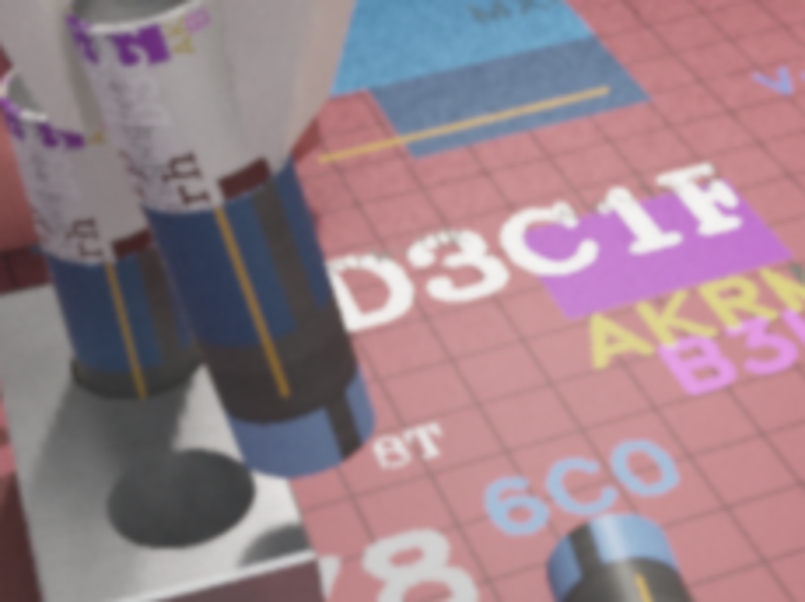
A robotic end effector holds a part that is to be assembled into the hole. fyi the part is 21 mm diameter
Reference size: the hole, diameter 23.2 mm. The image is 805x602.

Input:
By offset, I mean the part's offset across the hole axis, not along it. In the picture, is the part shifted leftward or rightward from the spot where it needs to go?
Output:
It's shifted rightward.
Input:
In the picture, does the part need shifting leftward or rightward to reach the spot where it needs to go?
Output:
It needs shifting leftward.
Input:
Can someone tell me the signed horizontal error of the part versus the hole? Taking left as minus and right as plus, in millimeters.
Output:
+20.5 mm
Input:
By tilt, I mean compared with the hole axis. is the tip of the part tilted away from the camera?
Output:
no
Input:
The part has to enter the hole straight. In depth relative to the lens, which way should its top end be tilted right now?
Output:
Toward the lens
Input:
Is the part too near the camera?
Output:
Yes
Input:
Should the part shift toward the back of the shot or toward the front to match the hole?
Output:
Toward the back
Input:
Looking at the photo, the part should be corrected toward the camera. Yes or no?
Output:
No
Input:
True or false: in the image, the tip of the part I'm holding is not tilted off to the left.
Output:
True
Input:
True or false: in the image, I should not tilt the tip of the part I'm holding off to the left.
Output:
False
